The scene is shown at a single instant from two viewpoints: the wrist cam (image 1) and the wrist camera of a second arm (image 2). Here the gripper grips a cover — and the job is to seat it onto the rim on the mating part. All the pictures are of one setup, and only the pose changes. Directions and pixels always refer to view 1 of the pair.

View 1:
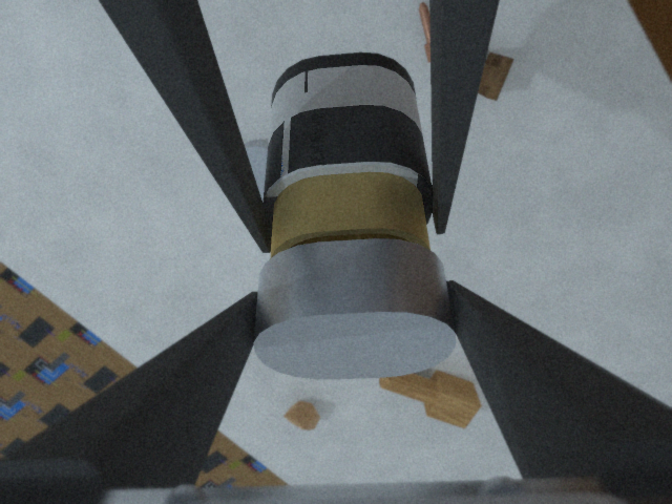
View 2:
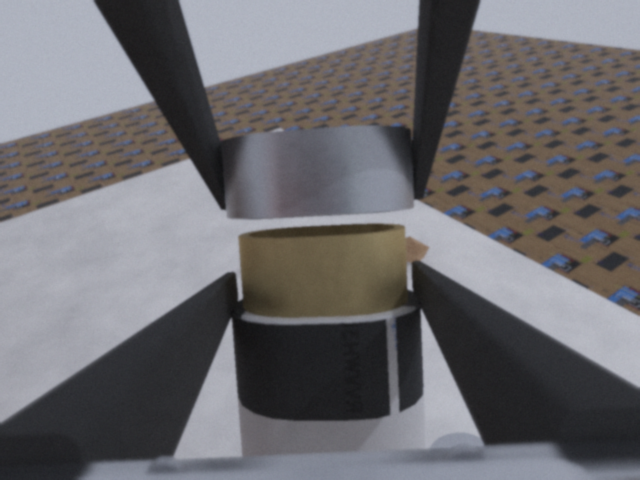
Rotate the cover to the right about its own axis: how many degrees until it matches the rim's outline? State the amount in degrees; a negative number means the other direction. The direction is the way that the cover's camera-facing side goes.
0

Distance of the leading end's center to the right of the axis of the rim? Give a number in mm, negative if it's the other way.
0

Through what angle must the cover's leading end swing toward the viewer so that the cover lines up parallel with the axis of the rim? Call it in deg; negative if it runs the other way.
0

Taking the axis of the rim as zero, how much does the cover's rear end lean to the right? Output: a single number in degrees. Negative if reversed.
0
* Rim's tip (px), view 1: (350, 267)
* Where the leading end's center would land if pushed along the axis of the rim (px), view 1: (350, 267)
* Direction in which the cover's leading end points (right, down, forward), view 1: [-0.01, -0.81, 0.58]

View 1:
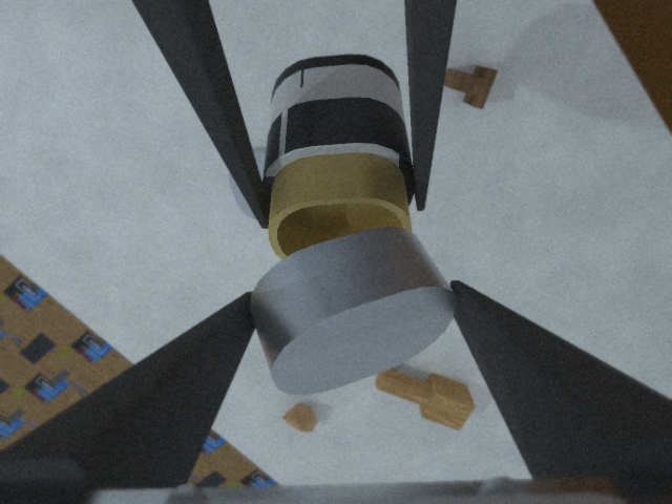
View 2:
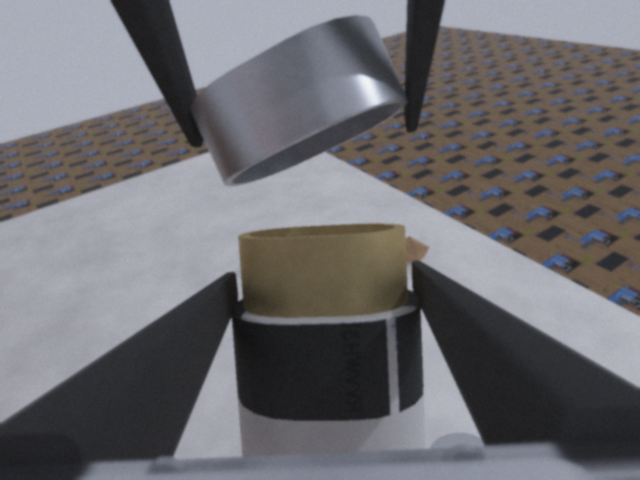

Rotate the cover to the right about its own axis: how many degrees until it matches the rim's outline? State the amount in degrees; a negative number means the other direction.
-7

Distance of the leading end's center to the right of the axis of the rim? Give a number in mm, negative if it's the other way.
-1

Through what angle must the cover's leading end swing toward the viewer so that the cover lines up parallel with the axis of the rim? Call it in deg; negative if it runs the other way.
1

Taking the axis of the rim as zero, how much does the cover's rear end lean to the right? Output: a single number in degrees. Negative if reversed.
21
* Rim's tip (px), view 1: (340, 237)
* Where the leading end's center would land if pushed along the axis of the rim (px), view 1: (337, 223)
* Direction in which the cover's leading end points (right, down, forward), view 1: [-0.36, -0.72, 0.59]

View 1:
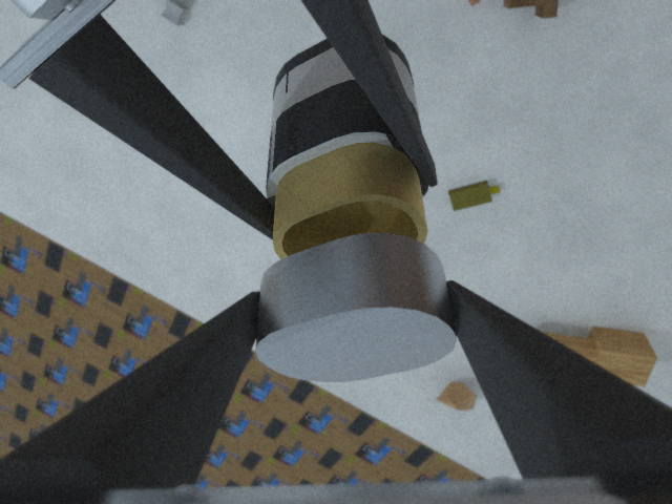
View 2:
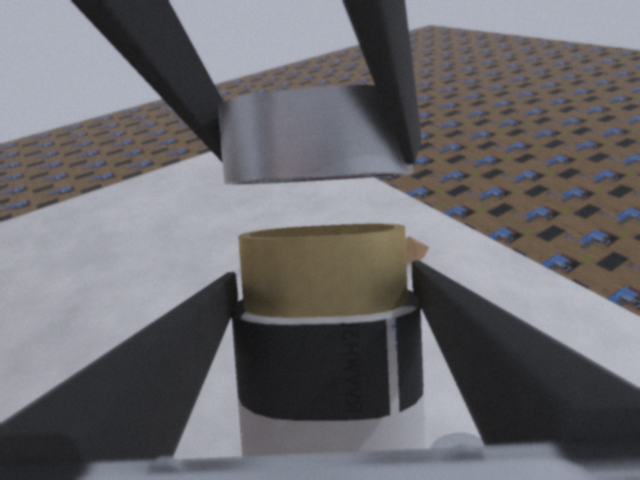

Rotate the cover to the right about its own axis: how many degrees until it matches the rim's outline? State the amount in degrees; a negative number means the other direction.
0

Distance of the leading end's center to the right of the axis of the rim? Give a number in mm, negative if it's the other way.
0

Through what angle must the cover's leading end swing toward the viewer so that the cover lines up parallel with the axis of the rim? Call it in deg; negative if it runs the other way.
0

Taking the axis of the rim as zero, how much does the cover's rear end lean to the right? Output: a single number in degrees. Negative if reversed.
0
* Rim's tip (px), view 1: (349, 241)
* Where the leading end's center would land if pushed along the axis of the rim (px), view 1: (349, 241)
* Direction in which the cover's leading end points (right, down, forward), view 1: [-0.01, -0.82, 0.57]
